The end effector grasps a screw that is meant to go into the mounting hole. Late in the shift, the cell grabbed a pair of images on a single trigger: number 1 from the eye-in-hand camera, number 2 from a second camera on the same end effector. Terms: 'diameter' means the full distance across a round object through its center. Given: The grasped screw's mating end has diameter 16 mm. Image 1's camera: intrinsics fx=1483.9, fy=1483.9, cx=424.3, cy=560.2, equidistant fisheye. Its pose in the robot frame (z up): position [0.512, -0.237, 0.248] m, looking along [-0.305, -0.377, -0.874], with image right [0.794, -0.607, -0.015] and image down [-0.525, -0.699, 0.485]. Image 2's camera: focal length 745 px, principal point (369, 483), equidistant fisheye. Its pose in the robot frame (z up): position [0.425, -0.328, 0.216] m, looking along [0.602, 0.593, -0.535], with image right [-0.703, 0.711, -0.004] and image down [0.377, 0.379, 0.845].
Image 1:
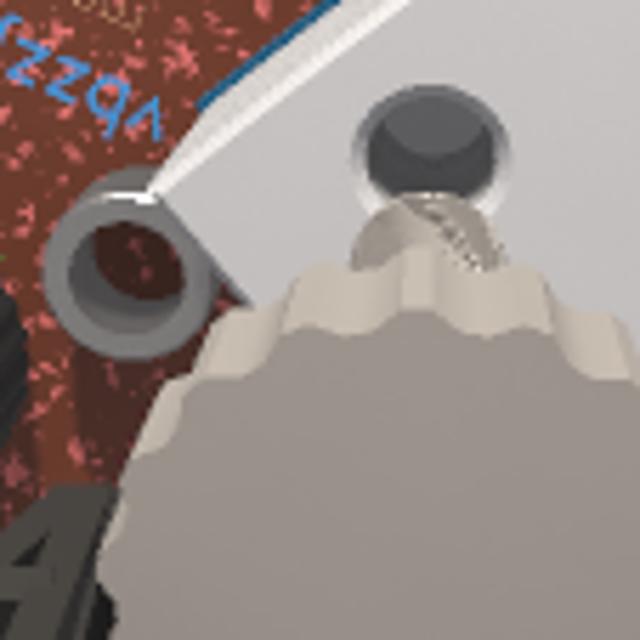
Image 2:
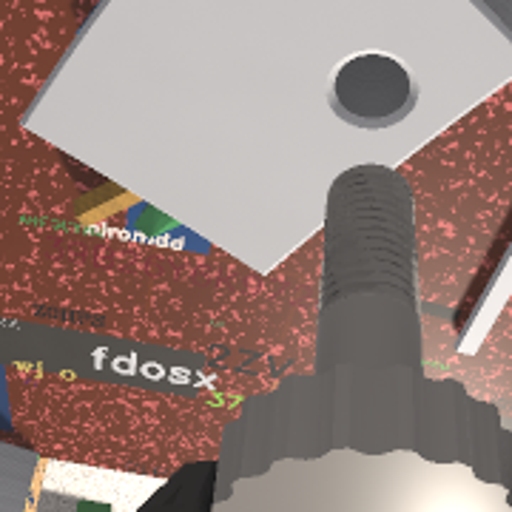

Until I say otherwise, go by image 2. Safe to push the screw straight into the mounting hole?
Yes. It's lined up and straight, so guide it straight in.
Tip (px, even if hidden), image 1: (428, 263)
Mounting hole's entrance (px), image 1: (431, 163)
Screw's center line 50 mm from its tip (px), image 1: (421, 478)
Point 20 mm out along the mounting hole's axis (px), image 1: (429, 204)
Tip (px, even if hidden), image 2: (370, 197)
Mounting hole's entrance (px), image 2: (372, 90)
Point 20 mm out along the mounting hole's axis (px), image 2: (372, 134)
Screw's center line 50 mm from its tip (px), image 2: (368, 415)
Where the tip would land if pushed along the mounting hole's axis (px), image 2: (371, 90)
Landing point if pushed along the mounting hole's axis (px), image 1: (433, 163)
